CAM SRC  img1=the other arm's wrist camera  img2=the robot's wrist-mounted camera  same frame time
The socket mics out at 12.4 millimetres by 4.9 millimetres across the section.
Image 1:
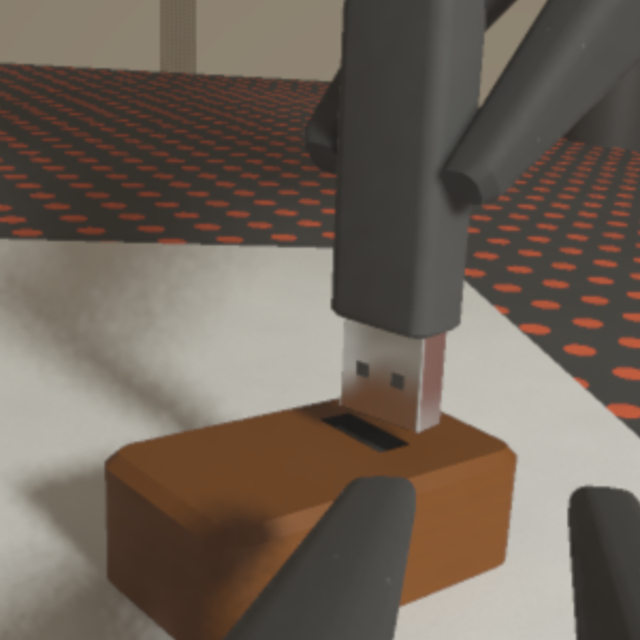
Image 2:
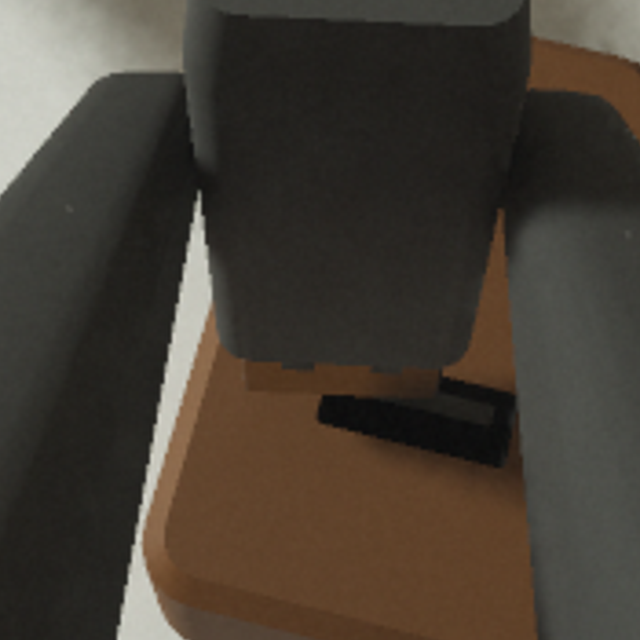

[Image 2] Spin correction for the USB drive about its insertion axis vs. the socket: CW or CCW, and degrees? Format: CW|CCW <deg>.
CW 12
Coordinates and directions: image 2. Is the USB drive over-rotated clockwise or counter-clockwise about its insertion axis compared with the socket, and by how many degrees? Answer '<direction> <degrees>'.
counter-clockwise 12
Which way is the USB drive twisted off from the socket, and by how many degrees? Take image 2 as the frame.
Counterclockwise, 12°
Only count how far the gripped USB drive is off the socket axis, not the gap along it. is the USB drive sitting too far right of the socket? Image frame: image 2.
no
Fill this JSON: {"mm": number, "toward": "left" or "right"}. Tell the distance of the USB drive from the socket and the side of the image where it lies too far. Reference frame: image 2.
{"mm": 5.1, "toward": "left"}
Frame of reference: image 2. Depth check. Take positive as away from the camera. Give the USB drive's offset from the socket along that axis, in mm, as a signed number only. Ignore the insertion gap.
+1.2
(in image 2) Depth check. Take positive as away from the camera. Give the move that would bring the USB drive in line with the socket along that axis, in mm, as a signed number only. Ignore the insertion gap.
-1.2
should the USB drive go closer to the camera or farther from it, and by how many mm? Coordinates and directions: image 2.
closer to the camera, 1.2 mm
